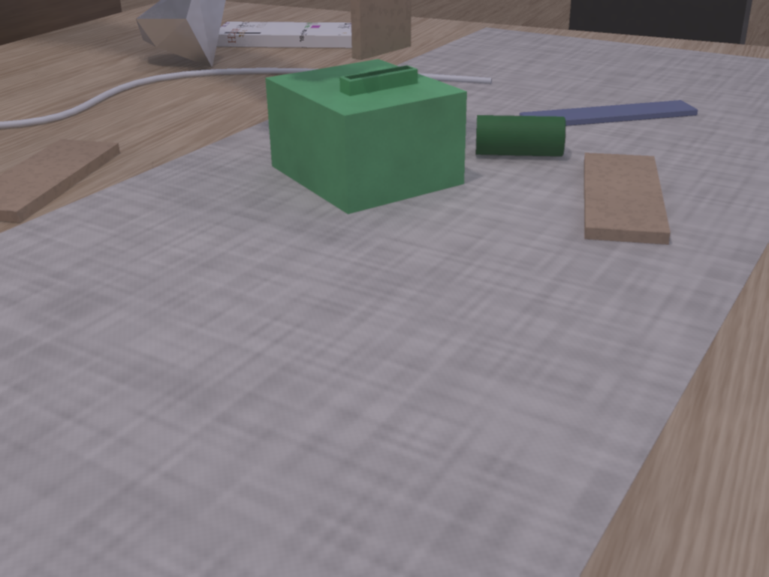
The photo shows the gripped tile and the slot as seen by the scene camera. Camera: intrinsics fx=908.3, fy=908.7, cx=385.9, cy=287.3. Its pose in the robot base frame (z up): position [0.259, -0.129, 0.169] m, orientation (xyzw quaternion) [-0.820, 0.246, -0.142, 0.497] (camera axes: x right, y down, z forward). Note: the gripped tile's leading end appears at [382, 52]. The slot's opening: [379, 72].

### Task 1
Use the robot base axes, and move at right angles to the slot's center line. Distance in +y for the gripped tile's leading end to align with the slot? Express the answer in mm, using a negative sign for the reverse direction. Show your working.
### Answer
Move right ≈ -1.6 mm, along [0.84, -0.54, 0.00]
Move away from the camera ≈ -0.4 mm, along [0.54, 0.84, 0.00]
y: -1.6 × -0.54 + -0.4 × 0.84 = 0.5 mm
So: 0.5
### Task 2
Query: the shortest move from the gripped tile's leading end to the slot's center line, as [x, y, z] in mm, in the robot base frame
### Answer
[-1.5, 0.5, 0.0]
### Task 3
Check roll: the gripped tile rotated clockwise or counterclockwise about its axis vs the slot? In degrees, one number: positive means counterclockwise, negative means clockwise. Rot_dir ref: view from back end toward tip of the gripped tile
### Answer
15
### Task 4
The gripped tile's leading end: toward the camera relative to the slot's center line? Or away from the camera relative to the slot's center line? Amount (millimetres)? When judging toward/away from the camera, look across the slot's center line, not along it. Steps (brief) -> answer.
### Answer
Tip at [382, 52], slot at [379, 72]
Gap along the axis ≈ 9.6 mm
Pushed straight in, it lands at [382, 72]
Its miss has a component of 0.2 px away from the camera
Scale that way ≈ 0.52 px/mm
Offset = 0.2 / 0.52 = 0.4 mm
So: Away, 0.4 mm
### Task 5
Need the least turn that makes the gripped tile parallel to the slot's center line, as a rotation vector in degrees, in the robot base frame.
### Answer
[0, 0, 0]
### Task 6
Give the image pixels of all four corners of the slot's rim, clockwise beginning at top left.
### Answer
[343, 76], [406, 65], [413, 68], [350, 79]
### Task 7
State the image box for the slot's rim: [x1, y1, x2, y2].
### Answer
[343, 65, 413, 79]
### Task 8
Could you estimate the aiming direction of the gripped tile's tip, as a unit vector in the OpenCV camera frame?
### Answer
[0.01, 0.89, 0.47]
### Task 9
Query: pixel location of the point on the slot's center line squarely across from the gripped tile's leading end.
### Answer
[378, 52]
